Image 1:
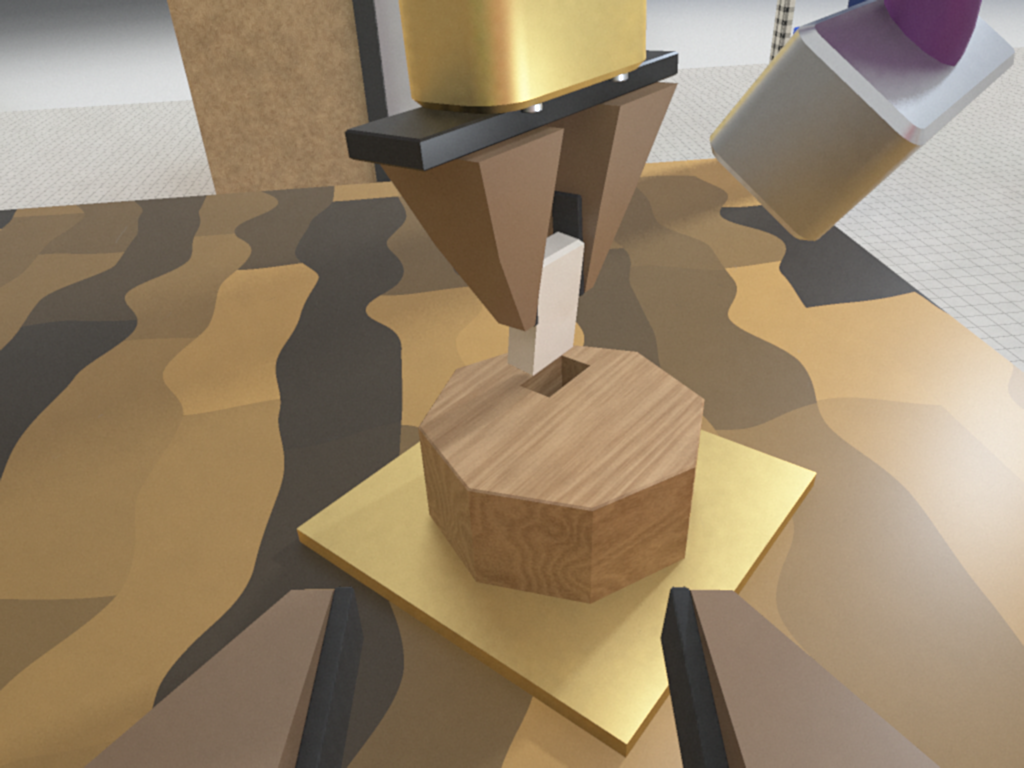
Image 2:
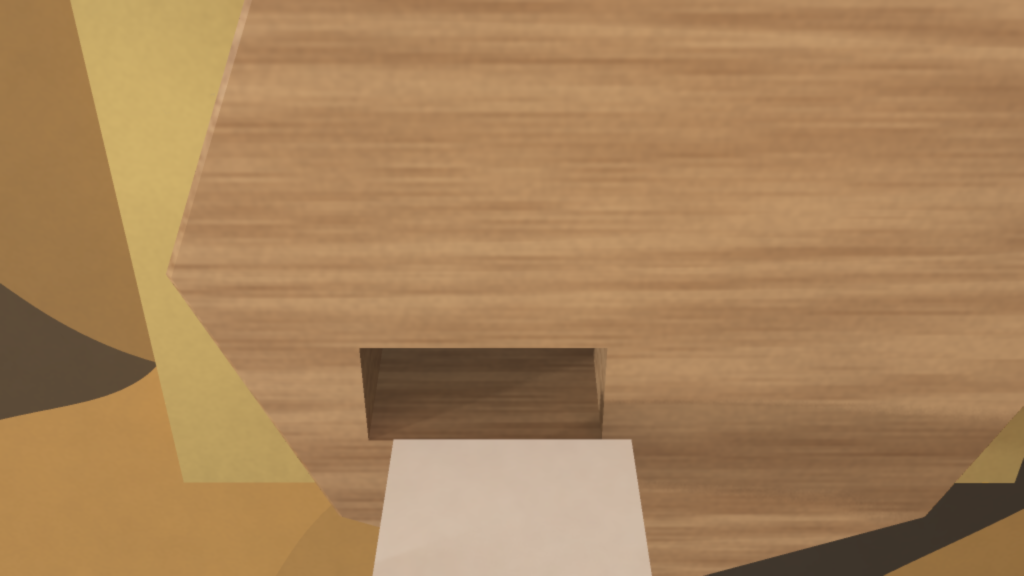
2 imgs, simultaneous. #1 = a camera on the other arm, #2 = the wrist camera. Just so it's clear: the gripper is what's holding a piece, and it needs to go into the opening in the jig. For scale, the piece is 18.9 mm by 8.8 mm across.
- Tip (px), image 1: (540, 358)
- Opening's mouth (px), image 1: (555, 375)
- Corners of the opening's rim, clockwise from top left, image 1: (519, 385), (561, 355), (590, 365), (549, 397)
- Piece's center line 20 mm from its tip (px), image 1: (545, 296)
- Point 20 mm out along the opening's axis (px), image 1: (555, 313)
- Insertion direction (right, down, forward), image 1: [0.04, 0.84, 0.54]
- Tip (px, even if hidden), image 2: (512, 474)
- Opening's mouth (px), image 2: (484, 395)
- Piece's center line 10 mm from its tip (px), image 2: (512, 558)
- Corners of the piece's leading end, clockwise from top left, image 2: (409, 442), (615, 442), (611, 505), (413, 504)
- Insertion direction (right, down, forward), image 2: [0.00, -0.58, 0.82]
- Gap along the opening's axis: 5.7 mm
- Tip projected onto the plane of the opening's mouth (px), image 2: (512, 426)
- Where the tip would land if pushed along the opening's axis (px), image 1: (540, 375)

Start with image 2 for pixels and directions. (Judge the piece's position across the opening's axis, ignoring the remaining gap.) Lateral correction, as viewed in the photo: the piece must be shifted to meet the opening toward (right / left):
Left

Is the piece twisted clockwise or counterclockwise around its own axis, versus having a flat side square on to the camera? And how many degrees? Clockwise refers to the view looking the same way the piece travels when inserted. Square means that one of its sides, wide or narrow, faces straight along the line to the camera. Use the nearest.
0 deg

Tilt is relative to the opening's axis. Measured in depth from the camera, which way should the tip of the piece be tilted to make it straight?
Toward the camera

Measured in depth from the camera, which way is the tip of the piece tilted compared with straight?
Away from the camera

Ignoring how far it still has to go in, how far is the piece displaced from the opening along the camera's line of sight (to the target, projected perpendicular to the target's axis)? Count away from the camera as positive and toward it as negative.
+3.5 mm

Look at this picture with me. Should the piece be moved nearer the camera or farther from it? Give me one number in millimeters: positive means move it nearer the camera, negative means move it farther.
+3.5 mm

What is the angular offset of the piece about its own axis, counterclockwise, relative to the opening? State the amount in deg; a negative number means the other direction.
0
